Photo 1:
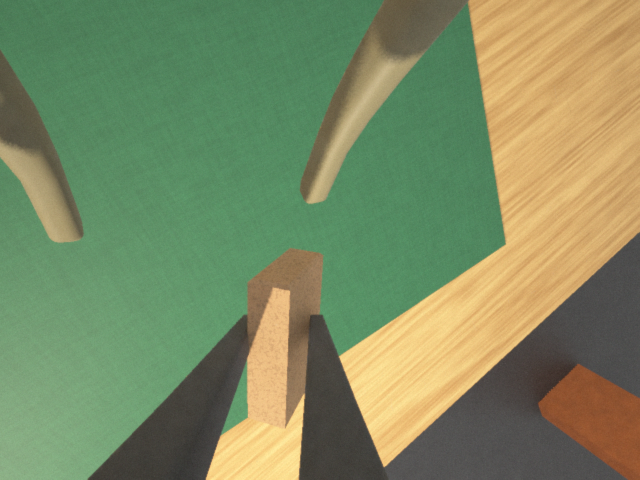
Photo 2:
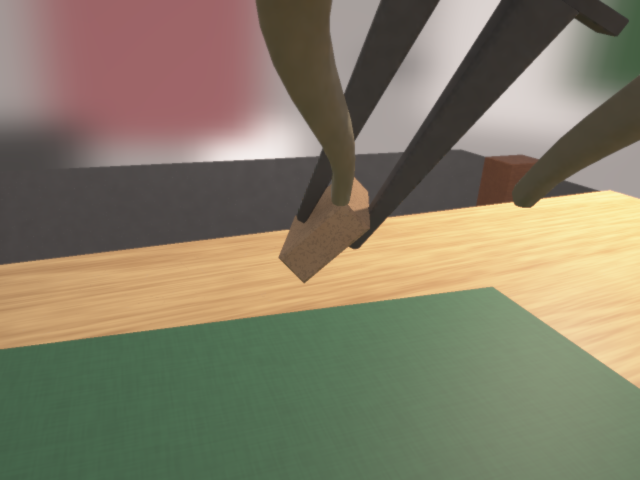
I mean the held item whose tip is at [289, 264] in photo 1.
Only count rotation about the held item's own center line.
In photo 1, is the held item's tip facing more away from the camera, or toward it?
toward

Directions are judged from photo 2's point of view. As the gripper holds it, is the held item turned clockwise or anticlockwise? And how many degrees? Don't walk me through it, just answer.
clockwise, 18°

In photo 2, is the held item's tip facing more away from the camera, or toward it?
toward
